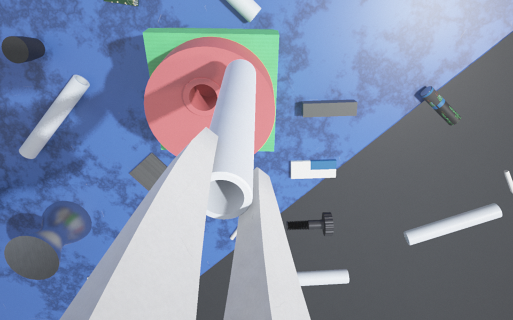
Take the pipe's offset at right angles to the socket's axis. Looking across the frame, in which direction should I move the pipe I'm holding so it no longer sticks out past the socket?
To the left.

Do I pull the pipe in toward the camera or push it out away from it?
Push it out away from the camera, 31 mm.
